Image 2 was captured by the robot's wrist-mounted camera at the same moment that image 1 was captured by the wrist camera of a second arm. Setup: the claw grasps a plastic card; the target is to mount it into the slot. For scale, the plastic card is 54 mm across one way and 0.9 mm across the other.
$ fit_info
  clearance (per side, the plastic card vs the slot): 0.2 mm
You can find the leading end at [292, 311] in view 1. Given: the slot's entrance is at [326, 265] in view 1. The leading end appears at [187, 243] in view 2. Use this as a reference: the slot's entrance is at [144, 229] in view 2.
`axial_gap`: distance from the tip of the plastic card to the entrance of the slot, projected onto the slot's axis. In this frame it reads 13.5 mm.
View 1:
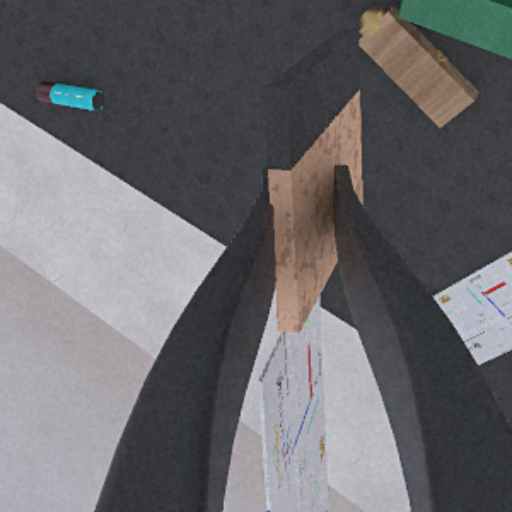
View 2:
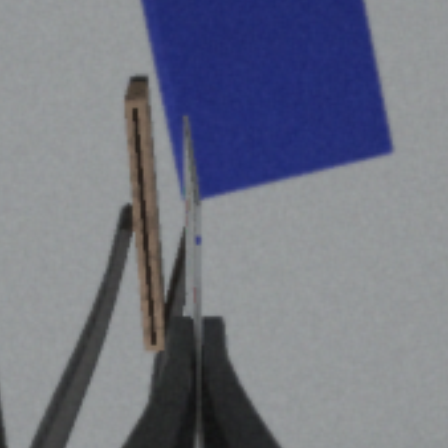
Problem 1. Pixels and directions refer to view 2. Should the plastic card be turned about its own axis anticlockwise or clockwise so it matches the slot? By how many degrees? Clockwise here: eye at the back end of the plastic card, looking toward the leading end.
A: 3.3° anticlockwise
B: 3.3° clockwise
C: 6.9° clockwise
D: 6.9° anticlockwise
A

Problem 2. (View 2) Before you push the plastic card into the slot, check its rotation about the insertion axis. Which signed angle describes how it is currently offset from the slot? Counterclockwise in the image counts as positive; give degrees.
-3.3°

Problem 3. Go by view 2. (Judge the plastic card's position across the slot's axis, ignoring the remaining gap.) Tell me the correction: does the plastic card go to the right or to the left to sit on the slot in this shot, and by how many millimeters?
To the left, 9 millimeters

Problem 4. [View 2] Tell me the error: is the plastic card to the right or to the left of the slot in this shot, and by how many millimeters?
To the right, 9 millimeters
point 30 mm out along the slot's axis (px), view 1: [330, 373]
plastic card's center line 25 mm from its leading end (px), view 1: [296, 398]
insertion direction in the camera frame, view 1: [-0.05, -0.96, -0.27]
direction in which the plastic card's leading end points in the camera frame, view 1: [-0.05, -0.96, -0.27]
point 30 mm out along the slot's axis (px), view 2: [142, 264]
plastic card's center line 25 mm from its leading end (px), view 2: [189, 275]
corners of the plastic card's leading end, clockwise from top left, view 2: [183, 122], [187, 122], [190, 358], [186, 358]
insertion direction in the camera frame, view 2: [0.00, -0.22, 0.97]
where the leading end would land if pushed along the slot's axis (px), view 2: [186, 228]
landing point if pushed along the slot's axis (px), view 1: [289, 261]
